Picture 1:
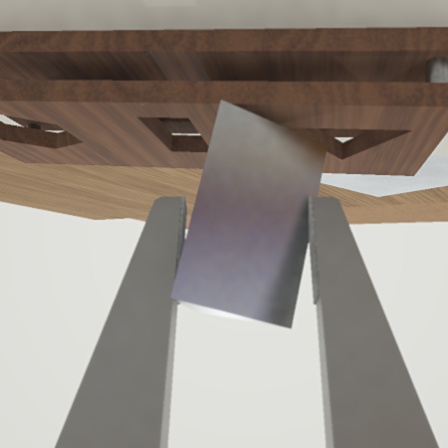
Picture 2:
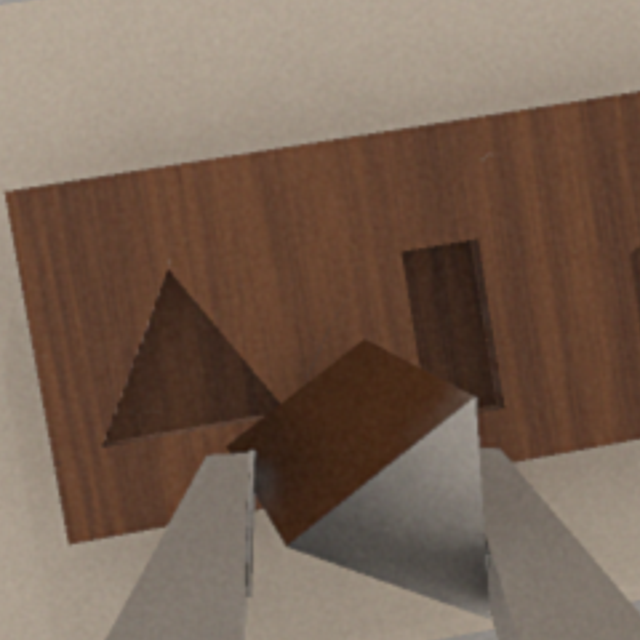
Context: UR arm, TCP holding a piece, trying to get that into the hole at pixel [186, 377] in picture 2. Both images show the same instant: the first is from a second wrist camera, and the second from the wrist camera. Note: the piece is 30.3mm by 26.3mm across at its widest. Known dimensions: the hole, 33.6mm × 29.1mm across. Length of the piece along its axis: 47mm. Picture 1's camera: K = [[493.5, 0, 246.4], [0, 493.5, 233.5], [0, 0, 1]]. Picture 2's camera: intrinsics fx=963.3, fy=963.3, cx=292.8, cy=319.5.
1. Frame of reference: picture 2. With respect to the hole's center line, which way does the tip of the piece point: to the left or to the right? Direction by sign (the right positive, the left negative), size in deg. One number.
-9

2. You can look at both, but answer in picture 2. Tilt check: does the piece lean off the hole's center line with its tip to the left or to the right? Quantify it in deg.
9 degrees left

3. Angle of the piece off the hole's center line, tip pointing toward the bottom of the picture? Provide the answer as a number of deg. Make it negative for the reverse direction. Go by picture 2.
-6

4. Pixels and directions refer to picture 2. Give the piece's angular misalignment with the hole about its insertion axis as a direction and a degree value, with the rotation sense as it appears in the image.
clockwise 33 deg

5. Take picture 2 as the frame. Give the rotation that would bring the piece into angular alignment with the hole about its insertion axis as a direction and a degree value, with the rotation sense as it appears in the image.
anticlockwise 33 deg

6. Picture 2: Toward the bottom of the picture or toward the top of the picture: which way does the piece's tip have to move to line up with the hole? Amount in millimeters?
9.2 mm up

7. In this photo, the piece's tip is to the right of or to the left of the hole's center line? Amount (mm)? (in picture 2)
24.0 mm right
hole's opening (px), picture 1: (345, 140)
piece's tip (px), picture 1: (260, 134)
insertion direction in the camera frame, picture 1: [0.07, -0.99, 0.12]
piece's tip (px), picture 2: (324, 430)
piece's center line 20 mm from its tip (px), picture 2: (357, 462)
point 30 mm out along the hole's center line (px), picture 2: (180, 397)
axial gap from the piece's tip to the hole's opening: 3.1 mm
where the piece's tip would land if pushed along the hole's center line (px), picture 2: (322, 427)
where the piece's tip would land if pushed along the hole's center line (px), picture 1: (261, 122)

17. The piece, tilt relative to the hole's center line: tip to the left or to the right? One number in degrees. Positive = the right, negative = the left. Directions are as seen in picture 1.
8
